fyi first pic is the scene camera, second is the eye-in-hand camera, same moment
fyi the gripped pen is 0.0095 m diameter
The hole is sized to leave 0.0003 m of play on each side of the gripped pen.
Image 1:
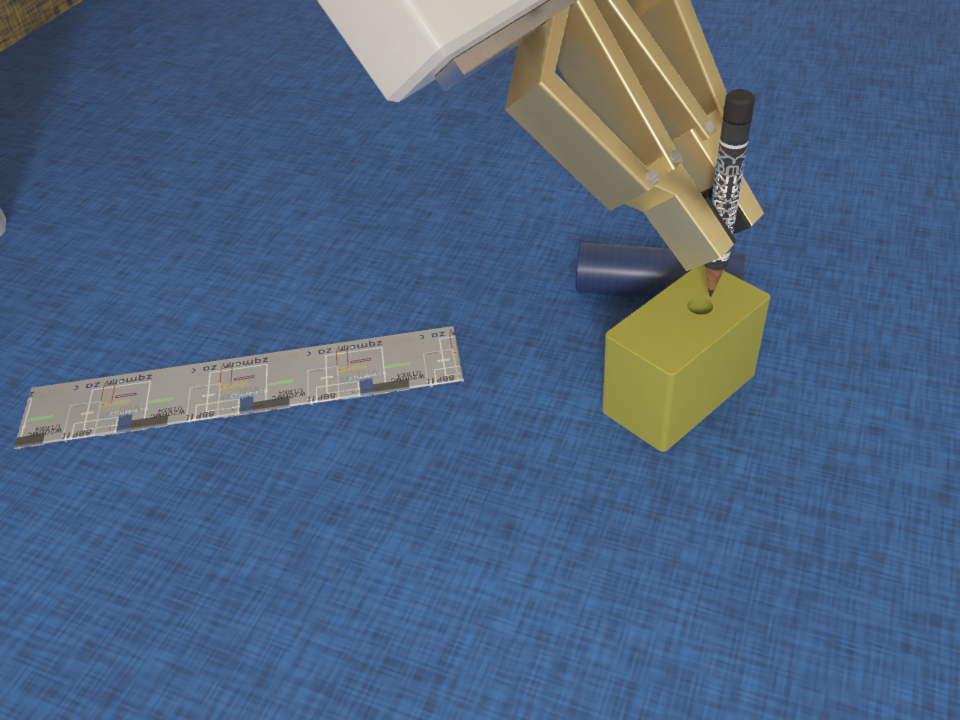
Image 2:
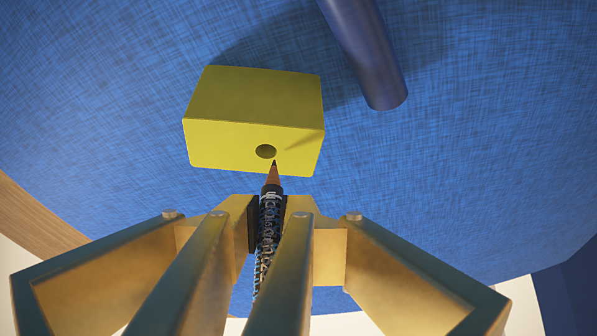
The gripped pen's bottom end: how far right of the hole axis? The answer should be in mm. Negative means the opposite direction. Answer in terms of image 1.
3
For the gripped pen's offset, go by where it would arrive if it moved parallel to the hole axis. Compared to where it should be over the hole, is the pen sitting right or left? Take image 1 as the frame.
right
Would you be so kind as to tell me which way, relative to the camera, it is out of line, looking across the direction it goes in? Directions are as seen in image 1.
Away from the camera
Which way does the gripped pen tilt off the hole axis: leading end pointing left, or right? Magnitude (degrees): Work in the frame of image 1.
0°
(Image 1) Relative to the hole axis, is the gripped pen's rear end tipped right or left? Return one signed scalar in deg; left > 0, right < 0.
0
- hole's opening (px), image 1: [700, 306]
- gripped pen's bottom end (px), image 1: [710, 296]
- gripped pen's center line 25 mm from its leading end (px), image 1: [718, 245]
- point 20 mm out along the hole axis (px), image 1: [705, 266]
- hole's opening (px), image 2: [266, 151]
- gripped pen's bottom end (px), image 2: [274, 160]
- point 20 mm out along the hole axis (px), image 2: [262, 186]
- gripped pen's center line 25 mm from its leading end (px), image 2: [271, 206]
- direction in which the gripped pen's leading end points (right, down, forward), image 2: [0.00, -0.78, 0.63]
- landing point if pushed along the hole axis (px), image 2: [274, 154]
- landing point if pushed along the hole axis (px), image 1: [709, 302]
